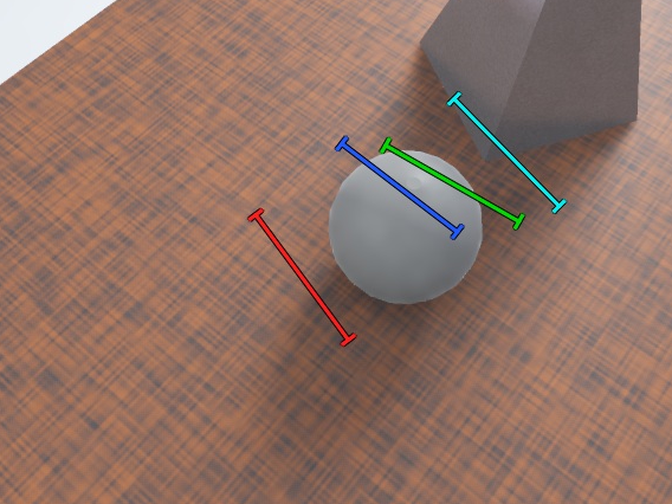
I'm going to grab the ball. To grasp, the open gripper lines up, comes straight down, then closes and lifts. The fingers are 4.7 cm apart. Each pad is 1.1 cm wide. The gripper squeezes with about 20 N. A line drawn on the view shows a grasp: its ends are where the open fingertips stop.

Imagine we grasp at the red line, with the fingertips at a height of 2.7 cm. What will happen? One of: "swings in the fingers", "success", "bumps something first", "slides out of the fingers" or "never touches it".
never touches it
